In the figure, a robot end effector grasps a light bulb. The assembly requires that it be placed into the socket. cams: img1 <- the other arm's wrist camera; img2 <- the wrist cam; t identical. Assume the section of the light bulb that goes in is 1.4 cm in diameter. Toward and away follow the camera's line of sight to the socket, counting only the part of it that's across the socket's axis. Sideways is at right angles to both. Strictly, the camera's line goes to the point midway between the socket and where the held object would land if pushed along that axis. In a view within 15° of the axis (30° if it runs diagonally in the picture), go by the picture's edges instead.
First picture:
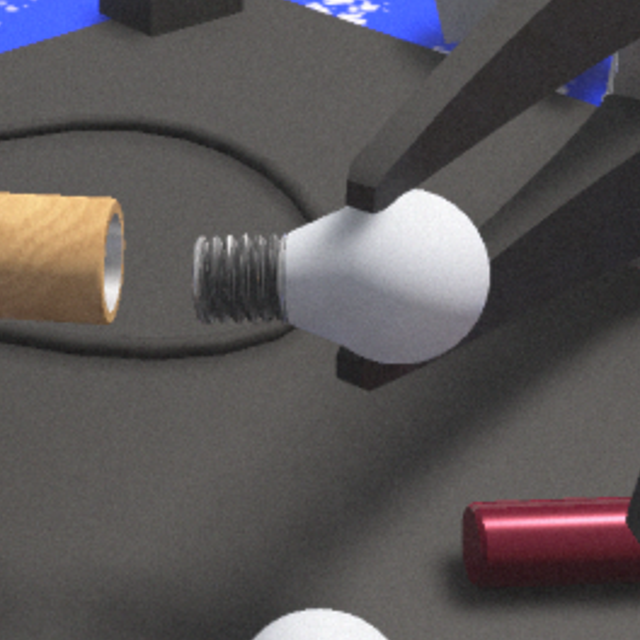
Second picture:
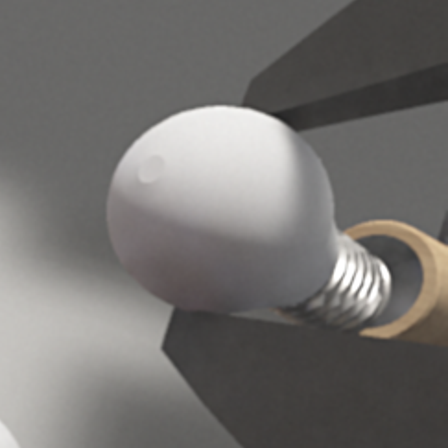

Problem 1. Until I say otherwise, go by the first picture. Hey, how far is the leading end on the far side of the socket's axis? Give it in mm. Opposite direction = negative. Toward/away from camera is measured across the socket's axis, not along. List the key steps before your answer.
The first picture: leading end at (199, 280), socket at (113, 262)
The second picture: leading end at (341, 295), socket at (370, 281)
Let g be the gap along the axis, d the offset away from the first picture's camera, and s the offset downward in the first picture
s ≈ 2.0 mm
In the first picture it looks 13.5 mm out along the axis: 0.98 g + 0.18 d = 13.5
In the second picture it looks 2.1 mm out along the axis: 0.52 g - 0.83 d + 0.23 s = 2.1
Solving: g = 12.7 mm, d = 6.0 mm
So: 6.0
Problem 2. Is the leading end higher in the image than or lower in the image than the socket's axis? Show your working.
Leading end at (199, 280), socket at (113, 262)
Gap along the axis ≈ 12.6 mm
Pushed straight in, it lands at (119, 275)
Its miss has a component of 13.2 px down in the image
Scale that way ≈ 6.51 px/mm
Offset = 13.2 / 6.51 = 2.0 mm
So: Lower
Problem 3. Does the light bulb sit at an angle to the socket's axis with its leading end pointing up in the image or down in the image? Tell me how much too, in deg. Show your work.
Leading end at (199, 280)
30 mm back along its center line: (397, 276)
If it were straight, that would be at (397, 291)
The difference has a component of 14.9 px up in the image
At about 6.68 px/mm, that's 14.9 / 6.68 = 2.2 mm
Its back end leans asin(2.2 / 30) = 4° that way, so its leading end points down in the image
So: Down, 4°
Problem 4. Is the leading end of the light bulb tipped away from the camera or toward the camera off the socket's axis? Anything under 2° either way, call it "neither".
Away
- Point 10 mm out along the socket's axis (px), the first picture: (178, 265)
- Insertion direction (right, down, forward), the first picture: [-0.99, -0.06, 0.16]
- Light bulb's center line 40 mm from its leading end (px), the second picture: (167, 179)
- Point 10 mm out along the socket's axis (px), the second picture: (335, 263)
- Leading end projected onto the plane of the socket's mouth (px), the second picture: (387, 316)
